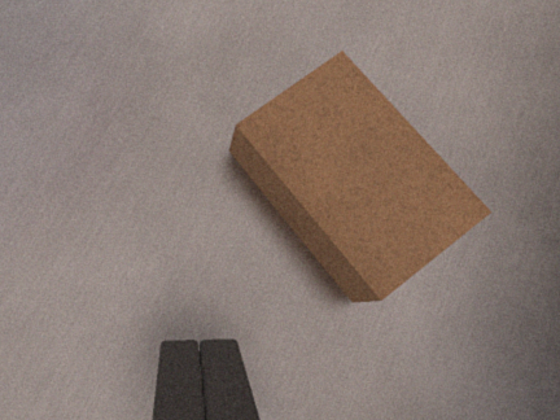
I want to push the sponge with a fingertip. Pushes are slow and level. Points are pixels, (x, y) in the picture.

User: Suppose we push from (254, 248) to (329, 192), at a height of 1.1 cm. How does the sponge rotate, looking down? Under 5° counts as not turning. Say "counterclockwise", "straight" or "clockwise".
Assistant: straight
